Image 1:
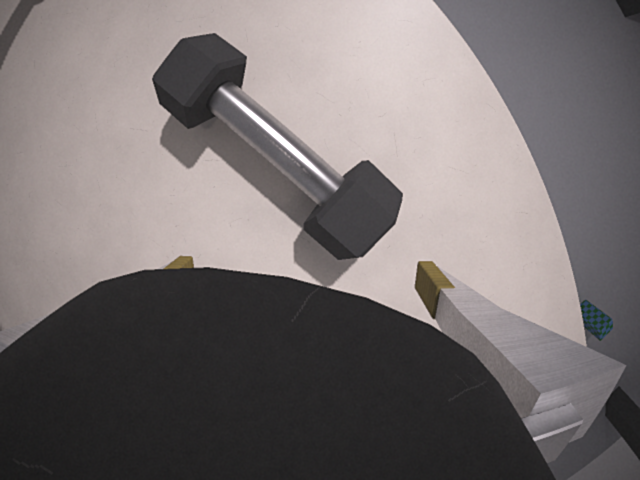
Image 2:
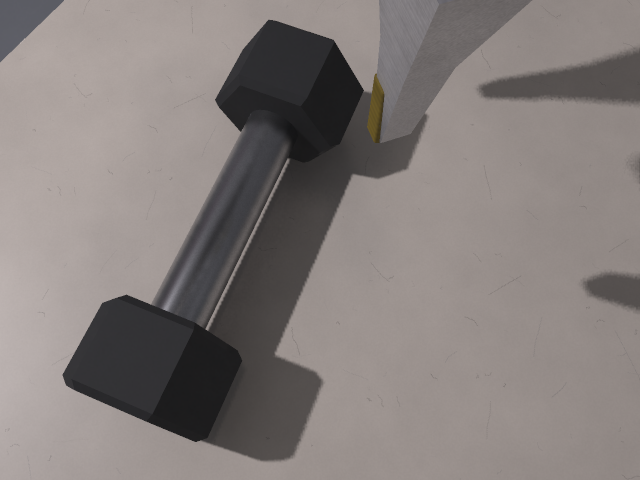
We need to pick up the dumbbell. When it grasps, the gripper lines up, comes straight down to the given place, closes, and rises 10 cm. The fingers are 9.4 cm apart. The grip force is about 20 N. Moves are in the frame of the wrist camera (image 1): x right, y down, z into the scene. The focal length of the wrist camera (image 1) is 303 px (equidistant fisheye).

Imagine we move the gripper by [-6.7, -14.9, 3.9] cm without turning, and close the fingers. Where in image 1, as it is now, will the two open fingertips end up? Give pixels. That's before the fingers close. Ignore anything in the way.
[149, 49] and [277, 29]

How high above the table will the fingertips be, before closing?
3.0 cm

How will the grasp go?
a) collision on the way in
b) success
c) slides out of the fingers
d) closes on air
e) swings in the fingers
c
